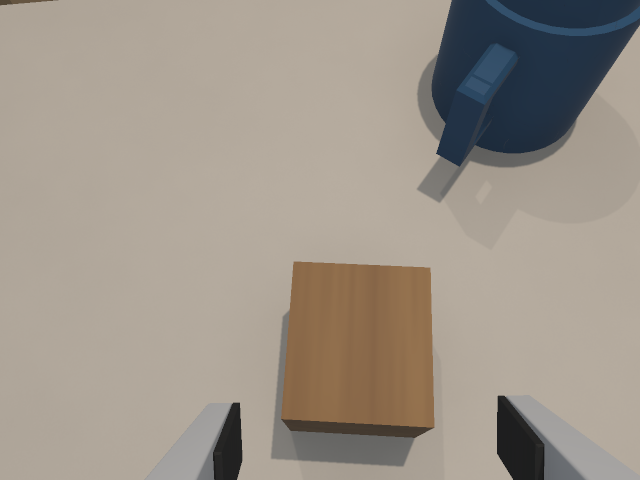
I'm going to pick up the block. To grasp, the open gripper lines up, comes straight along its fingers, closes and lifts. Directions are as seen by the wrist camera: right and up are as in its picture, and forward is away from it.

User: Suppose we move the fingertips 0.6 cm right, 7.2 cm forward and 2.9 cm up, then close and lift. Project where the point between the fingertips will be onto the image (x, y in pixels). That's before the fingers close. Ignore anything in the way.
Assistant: (369, 290)

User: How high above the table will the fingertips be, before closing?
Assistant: 2.8 cm

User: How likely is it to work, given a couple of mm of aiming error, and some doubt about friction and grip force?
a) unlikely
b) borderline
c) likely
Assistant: c
